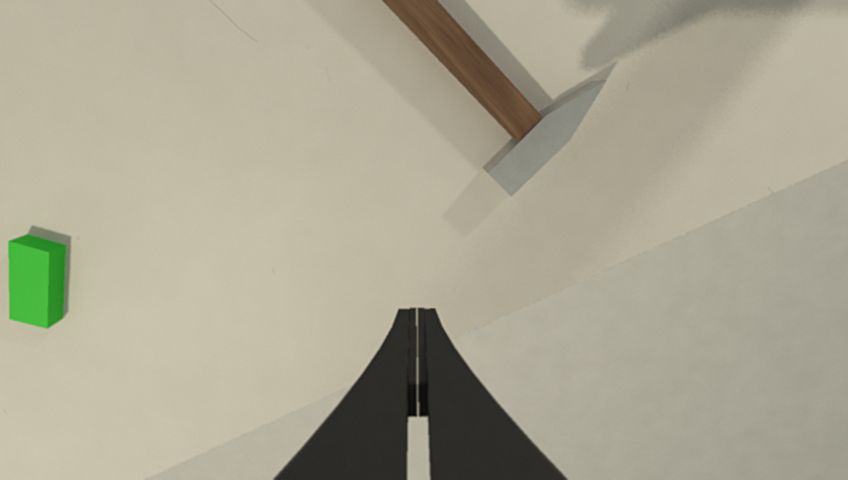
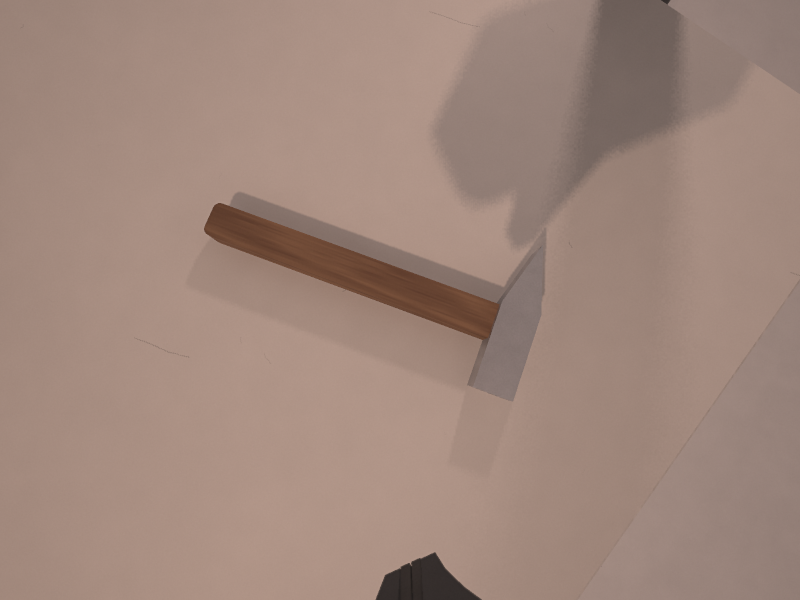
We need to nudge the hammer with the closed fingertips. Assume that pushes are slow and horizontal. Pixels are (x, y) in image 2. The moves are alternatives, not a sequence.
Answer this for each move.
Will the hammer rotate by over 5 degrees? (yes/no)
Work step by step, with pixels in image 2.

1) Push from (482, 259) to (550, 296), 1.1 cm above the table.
Center of mass: (489, 326)
Looking along the push, its line passes 2.9 cm left of the center of mass.
Pushing on the left turns it clockwise.
Answer: yes

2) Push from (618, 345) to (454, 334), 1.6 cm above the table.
Center of mass: (489, 326)
Looking along the push, its line passes 0.6 cm left of the center of mass.
Pushing on the left turns it clockwise.
Answer: yes

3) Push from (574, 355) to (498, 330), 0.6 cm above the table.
Center of mass: (489, 326)
The line of the push goes through the center of mass.
That leaves almost no lever to turn it.
Answer: no

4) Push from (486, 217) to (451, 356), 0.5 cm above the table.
Center of mass: (489, 326)
Looking along the push, its line passes 1.5 cm right of the center of mass.
Pushing on the right turns it counterclockwise.
Answer: yes

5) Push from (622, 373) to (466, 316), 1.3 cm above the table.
Center of mass: (489, 326)
The line of the push goes through the center of mass.
That leaves almost no lever to turn it.
Answer: no
